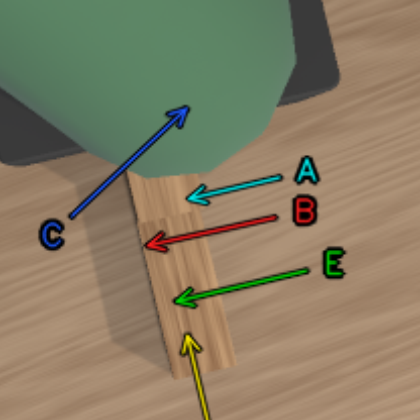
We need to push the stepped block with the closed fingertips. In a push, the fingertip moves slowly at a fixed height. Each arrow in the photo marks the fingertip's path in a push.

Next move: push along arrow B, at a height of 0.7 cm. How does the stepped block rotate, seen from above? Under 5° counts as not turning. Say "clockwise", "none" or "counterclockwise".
clockwise
